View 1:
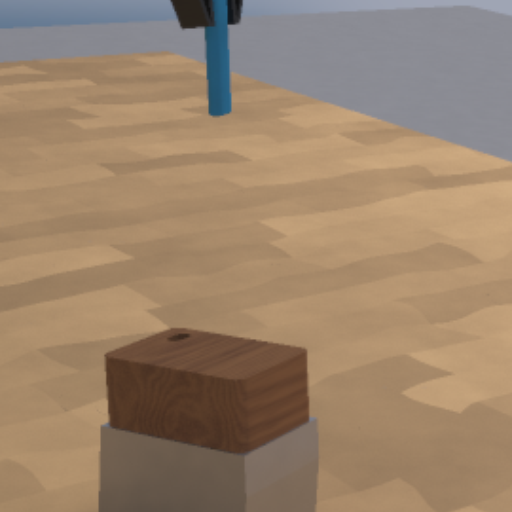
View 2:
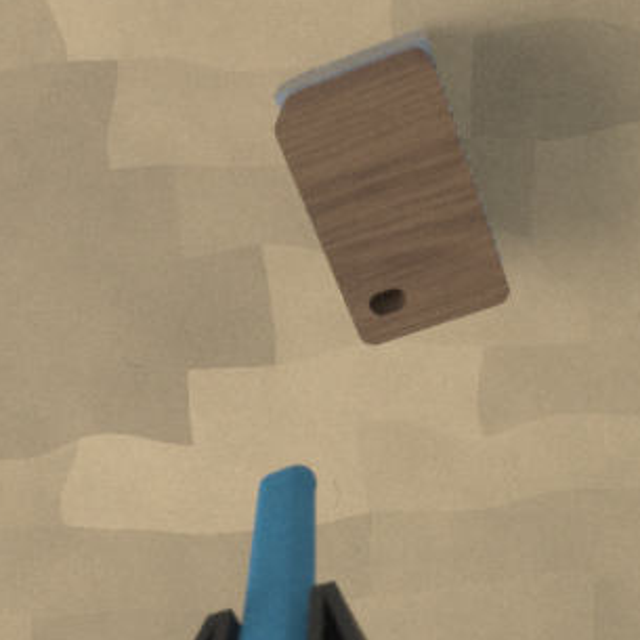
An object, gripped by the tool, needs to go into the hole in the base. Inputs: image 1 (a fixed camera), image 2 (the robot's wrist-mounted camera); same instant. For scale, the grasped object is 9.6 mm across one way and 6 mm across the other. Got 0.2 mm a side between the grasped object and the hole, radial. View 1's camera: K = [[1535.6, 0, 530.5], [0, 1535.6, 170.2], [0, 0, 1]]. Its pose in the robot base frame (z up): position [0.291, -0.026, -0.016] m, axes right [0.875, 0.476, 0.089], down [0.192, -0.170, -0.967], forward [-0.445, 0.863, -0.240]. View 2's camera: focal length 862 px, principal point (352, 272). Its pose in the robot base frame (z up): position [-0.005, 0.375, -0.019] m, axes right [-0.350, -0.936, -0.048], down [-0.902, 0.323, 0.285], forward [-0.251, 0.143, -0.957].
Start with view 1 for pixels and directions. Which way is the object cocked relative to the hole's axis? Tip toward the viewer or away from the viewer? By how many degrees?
6° away

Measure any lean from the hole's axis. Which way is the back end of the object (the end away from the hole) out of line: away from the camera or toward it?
Toward it

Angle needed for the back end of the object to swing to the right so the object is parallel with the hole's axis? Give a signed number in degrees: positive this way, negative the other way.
0

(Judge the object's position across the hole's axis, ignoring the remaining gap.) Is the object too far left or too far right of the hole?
right

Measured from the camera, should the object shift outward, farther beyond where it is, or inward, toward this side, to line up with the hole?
Inward
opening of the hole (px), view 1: (178, 337)
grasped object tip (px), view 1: (220, 113)
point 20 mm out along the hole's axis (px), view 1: (175, 286)
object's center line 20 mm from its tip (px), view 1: (217, 60)
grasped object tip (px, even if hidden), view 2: (287, 483)
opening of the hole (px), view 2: (388, 302)
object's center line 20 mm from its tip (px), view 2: (282, 559)
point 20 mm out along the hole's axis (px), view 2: (390, 337)
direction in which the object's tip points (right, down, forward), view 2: [-0.04, -0.31, 0.95]
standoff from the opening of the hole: 83.9 mm
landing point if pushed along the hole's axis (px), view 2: (313, 280)
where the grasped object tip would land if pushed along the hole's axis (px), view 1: (231, 330)

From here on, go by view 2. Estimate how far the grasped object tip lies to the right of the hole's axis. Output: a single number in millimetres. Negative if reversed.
-19.2

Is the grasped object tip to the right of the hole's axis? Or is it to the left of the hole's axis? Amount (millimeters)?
19.2 mm left
